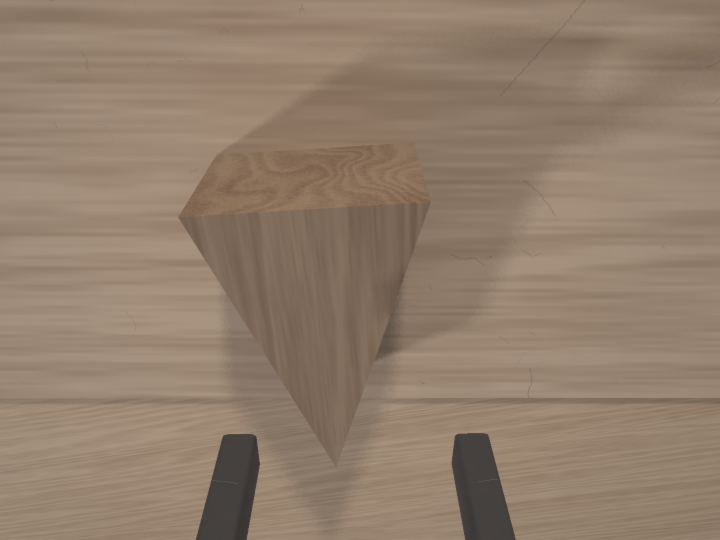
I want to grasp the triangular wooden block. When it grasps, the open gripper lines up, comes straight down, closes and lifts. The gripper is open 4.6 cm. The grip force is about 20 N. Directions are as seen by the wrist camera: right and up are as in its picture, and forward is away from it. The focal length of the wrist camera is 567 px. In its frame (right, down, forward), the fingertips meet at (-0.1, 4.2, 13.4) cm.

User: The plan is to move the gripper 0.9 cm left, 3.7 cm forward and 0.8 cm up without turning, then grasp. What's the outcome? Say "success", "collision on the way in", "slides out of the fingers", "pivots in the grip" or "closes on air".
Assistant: success

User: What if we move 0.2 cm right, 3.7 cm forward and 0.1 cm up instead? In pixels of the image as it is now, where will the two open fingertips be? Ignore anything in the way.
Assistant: (285, 406) and (438, 406)
